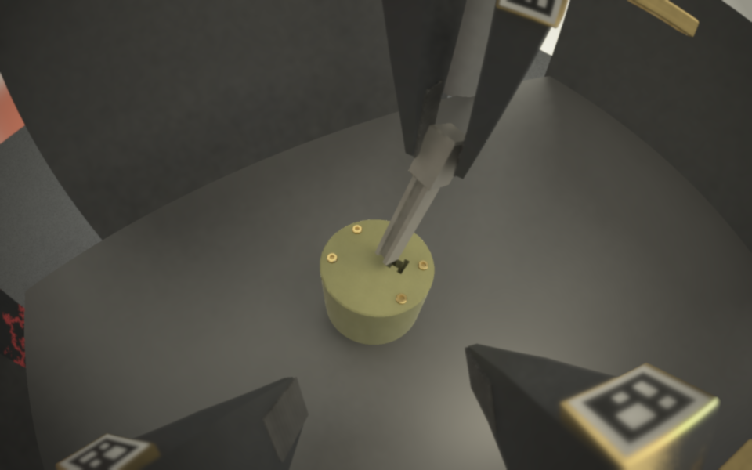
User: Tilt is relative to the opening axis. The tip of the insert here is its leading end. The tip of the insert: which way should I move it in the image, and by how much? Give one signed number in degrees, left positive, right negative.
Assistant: -13°
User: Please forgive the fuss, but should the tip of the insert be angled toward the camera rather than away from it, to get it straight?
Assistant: No
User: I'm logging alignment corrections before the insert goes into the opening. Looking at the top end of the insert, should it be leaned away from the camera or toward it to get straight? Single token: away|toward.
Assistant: toward
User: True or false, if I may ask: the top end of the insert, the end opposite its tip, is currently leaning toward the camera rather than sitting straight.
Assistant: False
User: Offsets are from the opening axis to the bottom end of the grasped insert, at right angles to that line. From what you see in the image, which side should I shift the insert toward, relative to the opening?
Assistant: The right
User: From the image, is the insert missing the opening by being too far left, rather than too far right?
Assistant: Yes
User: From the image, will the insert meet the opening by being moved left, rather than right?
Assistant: No
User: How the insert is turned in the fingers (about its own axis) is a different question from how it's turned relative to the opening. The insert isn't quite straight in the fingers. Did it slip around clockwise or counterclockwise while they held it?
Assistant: It slipped around clockwise, 19 degrees.
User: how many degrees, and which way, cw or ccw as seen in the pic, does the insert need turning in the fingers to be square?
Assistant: 19° ccw
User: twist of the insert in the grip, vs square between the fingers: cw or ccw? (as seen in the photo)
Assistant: cw
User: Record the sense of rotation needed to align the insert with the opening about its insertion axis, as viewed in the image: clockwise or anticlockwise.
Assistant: anticlockwise
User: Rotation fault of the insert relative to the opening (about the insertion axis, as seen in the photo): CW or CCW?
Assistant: CW
